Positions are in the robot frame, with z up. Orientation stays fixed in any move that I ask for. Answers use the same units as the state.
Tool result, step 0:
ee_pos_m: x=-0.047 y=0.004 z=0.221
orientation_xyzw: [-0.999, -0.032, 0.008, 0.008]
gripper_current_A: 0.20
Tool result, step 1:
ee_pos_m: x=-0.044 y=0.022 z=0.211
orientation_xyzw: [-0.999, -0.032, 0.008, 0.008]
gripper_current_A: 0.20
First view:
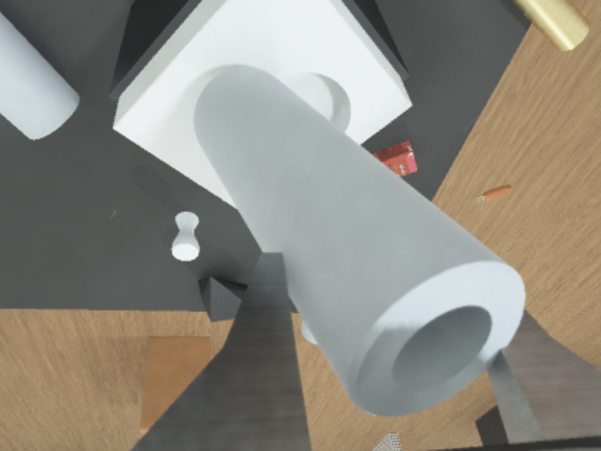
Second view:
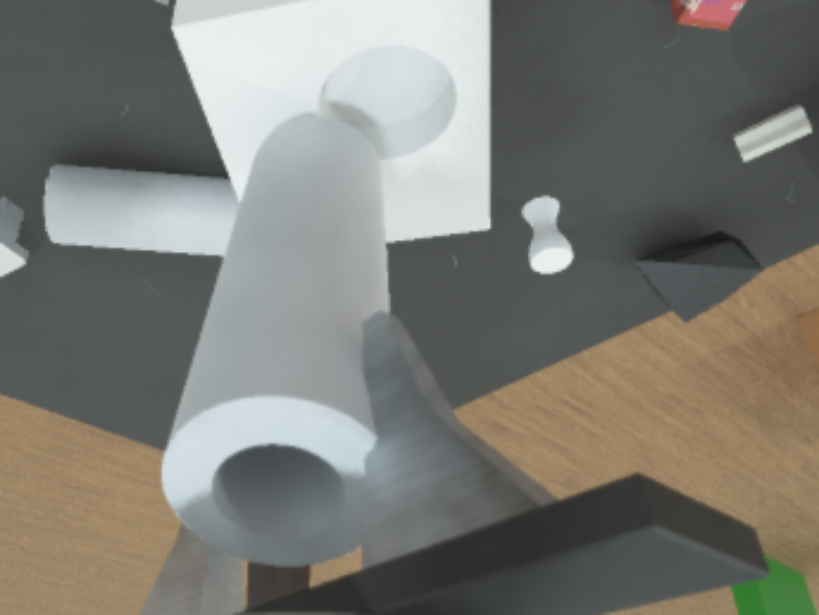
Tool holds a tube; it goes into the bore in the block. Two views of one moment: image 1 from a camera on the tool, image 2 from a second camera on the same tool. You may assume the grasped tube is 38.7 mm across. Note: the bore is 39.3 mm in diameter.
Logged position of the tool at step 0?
x=-0.047 y=0.004 z=0.221

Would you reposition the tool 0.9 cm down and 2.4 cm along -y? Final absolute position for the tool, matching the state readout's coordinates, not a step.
x=-0.044 y=-0.002 z=0.202

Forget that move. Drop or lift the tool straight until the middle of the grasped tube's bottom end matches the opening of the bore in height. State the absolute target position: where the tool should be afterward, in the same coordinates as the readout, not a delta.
x=-0.044 y=0.022 z=0.198
